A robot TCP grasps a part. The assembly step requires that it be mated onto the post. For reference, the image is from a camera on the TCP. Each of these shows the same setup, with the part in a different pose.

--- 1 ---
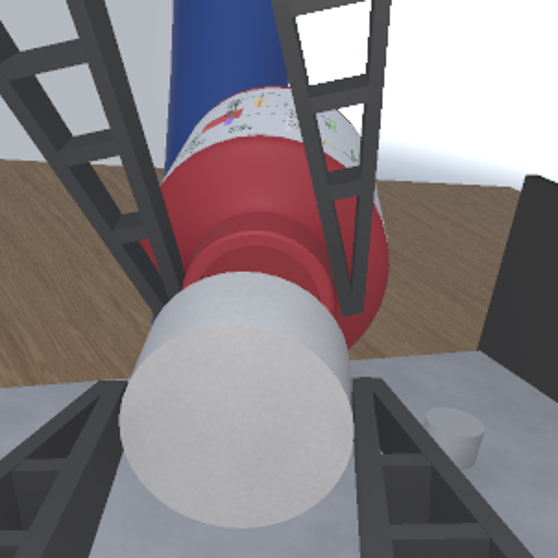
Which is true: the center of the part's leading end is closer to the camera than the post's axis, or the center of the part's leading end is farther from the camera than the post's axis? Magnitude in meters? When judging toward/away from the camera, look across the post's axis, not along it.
0.0000 m

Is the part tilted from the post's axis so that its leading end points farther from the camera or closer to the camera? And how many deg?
0 degrees
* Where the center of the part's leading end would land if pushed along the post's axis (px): [257, 306]
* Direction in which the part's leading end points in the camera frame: [-0.02, -0.48, 0.88]
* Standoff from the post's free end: 0.0294 m

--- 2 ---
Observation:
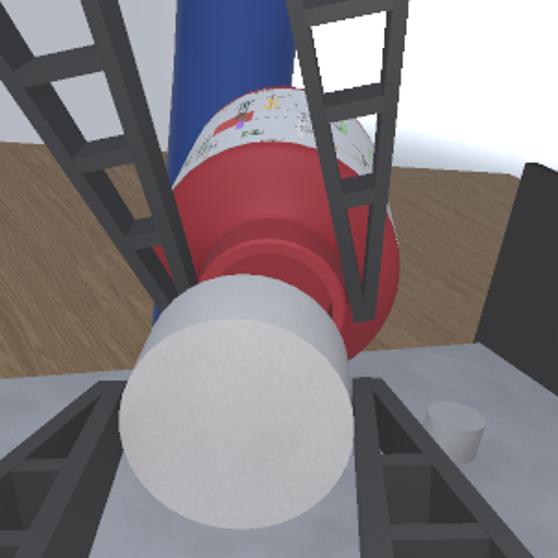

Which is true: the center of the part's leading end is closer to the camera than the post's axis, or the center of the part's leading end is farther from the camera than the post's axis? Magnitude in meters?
0.0008 m closer

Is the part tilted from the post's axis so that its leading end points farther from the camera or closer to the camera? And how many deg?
4 degrees farther
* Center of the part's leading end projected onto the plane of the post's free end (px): [257, 307]
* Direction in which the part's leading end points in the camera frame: [-0.03, -0.42, 0.90]
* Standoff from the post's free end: 0.0294 m

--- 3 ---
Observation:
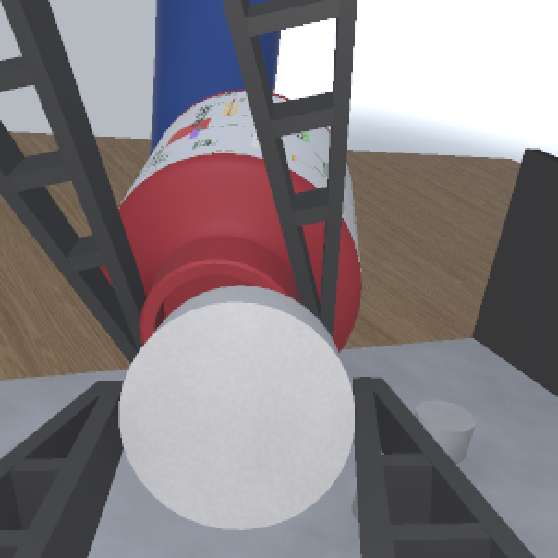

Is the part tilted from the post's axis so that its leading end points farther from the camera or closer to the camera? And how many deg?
16 degrees farther
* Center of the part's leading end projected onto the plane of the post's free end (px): [250, 340]
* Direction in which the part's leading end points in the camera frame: [-0.07, -0.24, 0.97]
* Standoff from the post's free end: 0.0194 m

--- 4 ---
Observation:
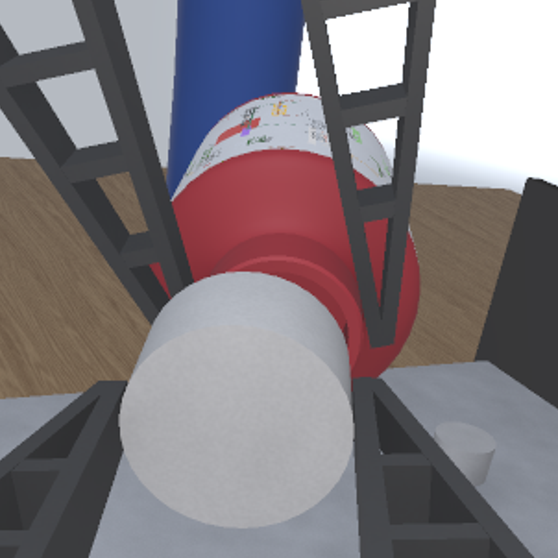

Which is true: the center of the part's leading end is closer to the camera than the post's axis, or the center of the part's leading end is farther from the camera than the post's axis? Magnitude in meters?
0.0021 m farther

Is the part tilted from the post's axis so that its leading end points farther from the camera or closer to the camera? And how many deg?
0 degrees
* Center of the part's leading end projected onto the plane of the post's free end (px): [251, 344]
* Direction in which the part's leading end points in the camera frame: [-0.02, -0.48, 0.88]
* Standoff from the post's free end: 0.0101 m

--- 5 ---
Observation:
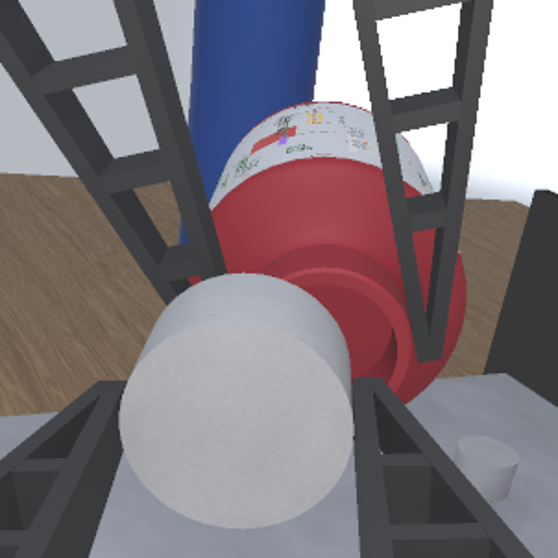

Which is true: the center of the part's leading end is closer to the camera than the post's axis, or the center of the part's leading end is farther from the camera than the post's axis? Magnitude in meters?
0.0037 m farther

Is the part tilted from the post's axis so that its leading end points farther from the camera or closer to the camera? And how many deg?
1 degree farther
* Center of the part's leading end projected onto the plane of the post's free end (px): [249, 365]
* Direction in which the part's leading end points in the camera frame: [-0.02, -0.45, 0.89]
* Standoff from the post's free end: 0.0023 m

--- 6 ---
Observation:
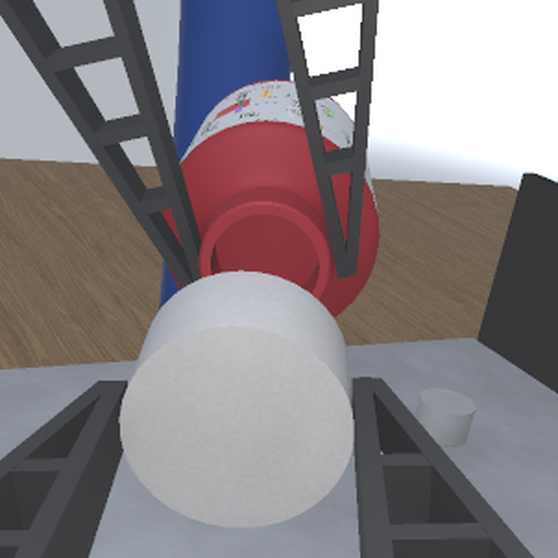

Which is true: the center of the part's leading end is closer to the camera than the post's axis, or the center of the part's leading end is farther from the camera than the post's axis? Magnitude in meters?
0.0031 m closer

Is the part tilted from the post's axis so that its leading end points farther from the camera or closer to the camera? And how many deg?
1 degree closer
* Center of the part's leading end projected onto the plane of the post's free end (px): [265, 254]
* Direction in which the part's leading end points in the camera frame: [-0.04, -0.49, 0.87]
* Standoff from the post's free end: 0.0614 m

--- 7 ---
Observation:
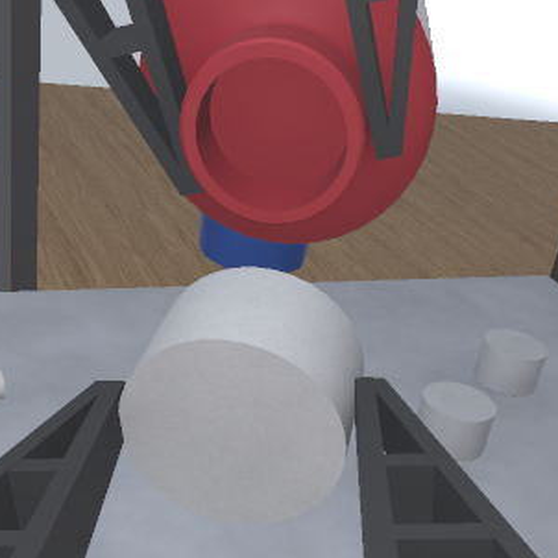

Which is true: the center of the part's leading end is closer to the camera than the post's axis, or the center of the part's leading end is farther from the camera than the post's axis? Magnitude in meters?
0.0331 m farther

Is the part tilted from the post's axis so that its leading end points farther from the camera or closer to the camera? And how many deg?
5 degrees closer
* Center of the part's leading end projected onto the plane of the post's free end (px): [272, 321]
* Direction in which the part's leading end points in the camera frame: [0.14, -0.59, 0.80]
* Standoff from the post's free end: 0.0146 m
